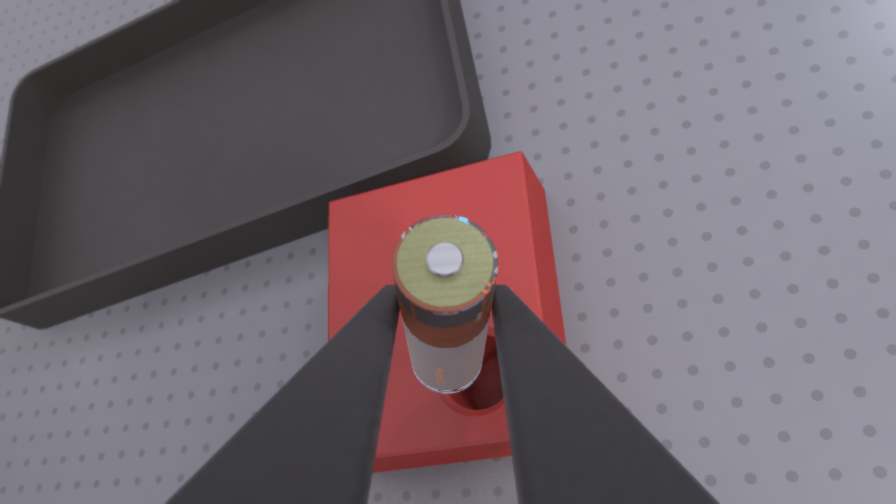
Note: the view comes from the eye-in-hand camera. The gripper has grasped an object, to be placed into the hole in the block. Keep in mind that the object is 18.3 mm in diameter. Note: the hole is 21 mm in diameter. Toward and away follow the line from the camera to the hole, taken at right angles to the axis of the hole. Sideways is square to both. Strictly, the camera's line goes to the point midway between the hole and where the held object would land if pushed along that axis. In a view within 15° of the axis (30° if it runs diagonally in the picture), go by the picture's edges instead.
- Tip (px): x=446, y=358
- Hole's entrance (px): x=475, y=369
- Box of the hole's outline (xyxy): [440, 332, 512, 408]
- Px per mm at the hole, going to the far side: 3.4
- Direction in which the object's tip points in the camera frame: [0.00, 0.40, 0.92]
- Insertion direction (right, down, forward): [0.37, 0.36, 0.85]
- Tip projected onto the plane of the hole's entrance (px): x=466, y=370
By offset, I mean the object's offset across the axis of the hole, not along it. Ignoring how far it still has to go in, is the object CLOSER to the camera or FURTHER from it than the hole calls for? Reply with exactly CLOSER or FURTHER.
FURTHER
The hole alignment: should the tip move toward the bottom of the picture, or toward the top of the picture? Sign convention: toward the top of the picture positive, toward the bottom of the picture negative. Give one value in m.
0.0014
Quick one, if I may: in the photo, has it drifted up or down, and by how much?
Down, 1.4 mm
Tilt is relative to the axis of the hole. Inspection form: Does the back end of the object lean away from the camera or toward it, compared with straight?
The back end leans 18° toward the camera.
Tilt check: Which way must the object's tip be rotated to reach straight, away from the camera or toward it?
The tip must be rotated 18° toward the camera.
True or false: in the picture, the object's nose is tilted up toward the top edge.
False
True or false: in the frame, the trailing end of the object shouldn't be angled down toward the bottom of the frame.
False
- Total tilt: 22°
